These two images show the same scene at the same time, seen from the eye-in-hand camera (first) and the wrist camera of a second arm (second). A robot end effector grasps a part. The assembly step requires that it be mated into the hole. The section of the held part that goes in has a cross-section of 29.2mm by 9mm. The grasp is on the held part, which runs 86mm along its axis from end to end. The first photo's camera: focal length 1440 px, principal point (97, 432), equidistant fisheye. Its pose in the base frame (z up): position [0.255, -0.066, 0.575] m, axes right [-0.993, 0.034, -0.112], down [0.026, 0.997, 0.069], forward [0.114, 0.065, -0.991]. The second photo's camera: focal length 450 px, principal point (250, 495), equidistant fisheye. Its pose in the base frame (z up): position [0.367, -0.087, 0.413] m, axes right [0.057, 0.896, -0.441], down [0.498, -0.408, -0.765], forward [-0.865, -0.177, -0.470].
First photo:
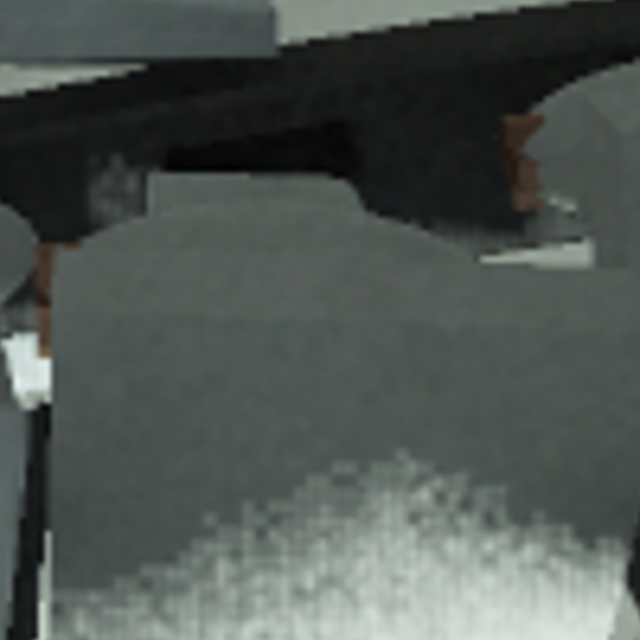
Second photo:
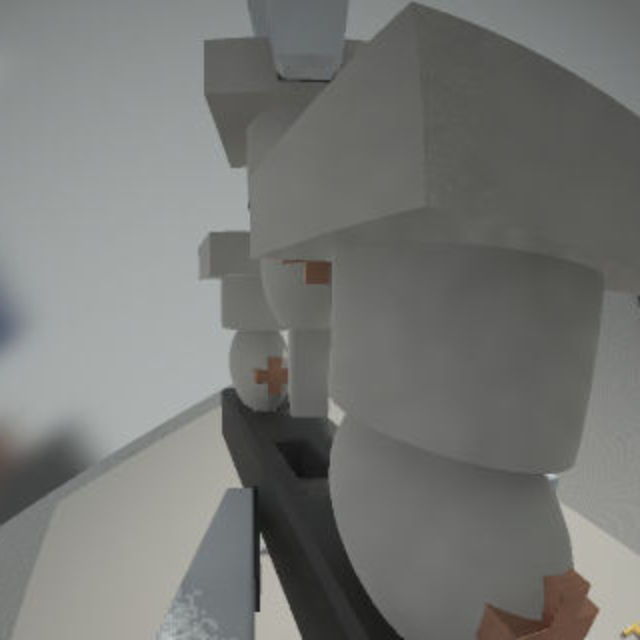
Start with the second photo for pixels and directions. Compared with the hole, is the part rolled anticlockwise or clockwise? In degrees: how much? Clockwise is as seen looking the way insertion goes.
clockwise, 13 degrees
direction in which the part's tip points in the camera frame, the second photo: [0.02, 0.91, 0.41]
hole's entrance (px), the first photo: (264, 165)
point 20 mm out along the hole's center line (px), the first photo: (277, 212)

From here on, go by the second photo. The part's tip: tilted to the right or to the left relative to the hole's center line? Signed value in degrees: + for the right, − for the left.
1

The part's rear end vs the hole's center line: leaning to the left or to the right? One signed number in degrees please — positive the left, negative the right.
1
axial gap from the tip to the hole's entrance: 15.8 mm
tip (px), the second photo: (306, 404)
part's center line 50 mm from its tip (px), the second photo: (306, 211)

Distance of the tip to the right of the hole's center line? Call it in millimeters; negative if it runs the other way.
0.6

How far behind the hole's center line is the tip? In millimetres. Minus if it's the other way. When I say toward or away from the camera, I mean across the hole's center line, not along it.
-3.8

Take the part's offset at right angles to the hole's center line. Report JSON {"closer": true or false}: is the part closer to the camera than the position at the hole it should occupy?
{"closer": true}

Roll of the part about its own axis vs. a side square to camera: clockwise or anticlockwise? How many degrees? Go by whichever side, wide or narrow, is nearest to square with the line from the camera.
anticlockwise, 4 degrees
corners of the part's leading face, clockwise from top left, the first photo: (150, 171), (346, 178), (340, 234), (148, 228)
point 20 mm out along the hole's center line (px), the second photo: (304, 385)
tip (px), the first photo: (247, 202)
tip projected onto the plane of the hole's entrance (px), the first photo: (239, 166)
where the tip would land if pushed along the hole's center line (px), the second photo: (304, 460)
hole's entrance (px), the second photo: (302, 455)

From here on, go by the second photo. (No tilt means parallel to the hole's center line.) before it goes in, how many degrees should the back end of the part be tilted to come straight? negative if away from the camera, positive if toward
+2°

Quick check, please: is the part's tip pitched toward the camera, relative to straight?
Yes
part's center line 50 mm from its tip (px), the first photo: (298, 358)
